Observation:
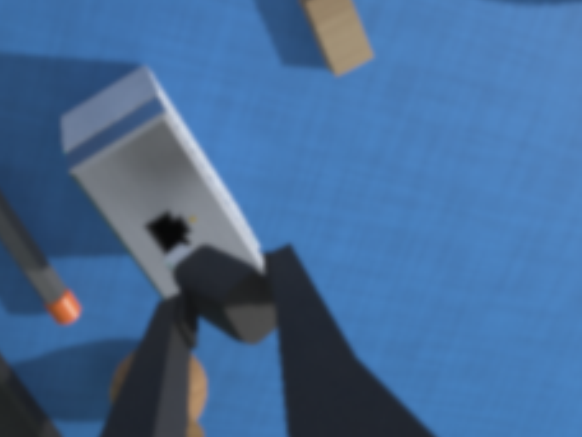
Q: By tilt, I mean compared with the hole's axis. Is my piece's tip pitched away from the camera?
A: Yes.

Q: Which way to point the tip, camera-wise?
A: Toward the camera.

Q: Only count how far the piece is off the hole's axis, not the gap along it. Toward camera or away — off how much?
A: 3.9 mm away from the camera.

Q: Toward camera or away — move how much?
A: 3.9 mm toward the camera.

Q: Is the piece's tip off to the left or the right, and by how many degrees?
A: The left, 16.9°
